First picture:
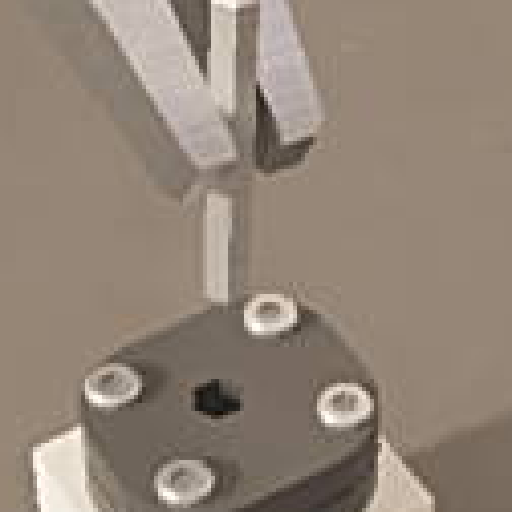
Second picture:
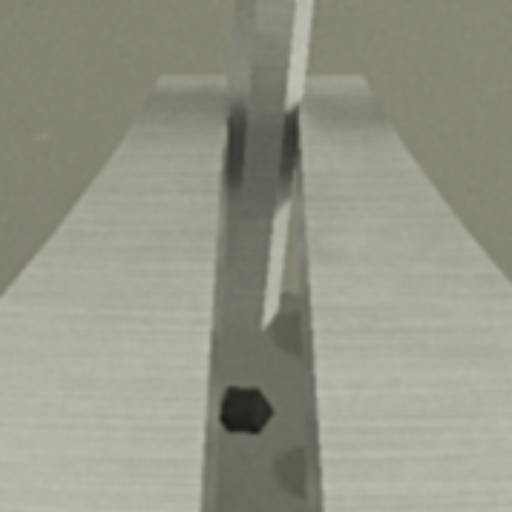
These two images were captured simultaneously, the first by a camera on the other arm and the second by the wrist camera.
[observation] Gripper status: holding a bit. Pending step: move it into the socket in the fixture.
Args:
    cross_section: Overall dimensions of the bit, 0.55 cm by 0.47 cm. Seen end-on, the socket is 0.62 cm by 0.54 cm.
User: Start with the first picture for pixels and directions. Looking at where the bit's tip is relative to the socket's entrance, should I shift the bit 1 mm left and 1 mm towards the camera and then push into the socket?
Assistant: Not yet. Swing the bit's back end 3° left and 3° towards the camera, pivoting on its tip. Then make that move, and push it straight in.
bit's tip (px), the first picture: [226, 288]
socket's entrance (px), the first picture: [218, 398]
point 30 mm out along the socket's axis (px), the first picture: [208, 209]
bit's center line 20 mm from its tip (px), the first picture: [230, 150]
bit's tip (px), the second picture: [246, 311]
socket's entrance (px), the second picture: [243, 410]
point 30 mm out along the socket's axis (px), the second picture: [286, 220]
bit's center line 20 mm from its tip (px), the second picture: [259, 167]
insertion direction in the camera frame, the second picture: [-0.13, 0.75, 0.65]
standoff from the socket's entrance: 17 mm
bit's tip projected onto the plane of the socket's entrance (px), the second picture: [225, 409]
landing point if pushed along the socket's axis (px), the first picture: [231, 392]
